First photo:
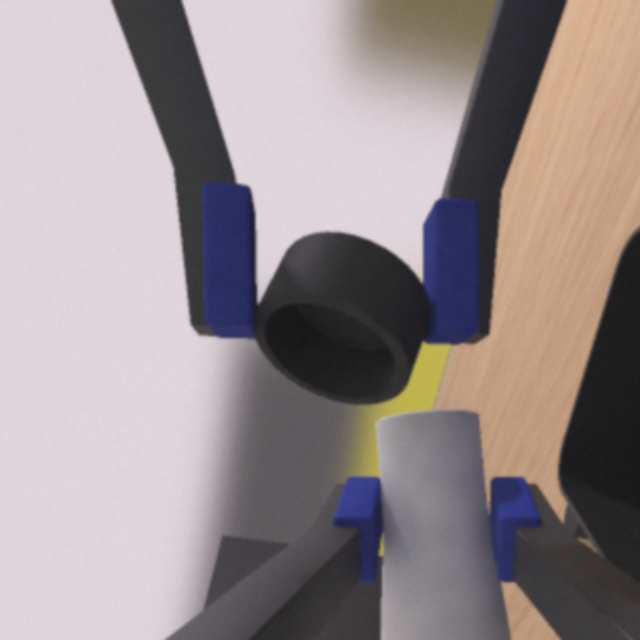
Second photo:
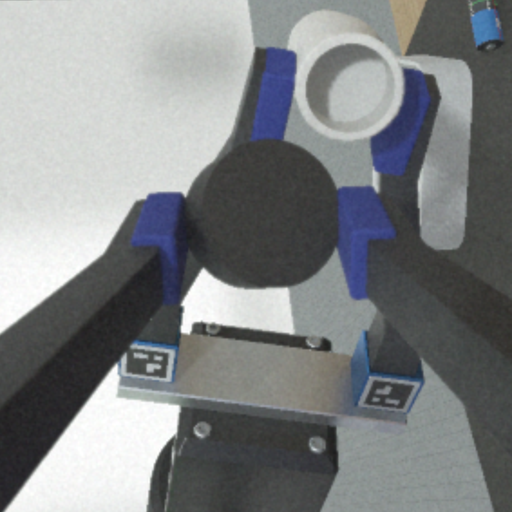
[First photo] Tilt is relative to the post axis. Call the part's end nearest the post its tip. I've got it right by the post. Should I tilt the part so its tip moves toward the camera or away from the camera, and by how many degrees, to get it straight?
Tip away from the camera, 26°

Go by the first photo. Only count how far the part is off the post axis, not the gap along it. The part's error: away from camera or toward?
Toward the camera.

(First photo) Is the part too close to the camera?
Yes.

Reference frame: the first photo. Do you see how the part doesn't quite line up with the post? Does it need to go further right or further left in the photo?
It needs to go further right.

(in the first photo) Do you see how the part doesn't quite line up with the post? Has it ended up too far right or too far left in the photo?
It's ended up too far left.

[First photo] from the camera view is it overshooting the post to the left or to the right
to the left

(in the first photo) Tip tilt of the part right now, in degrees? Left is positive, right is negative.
+21°
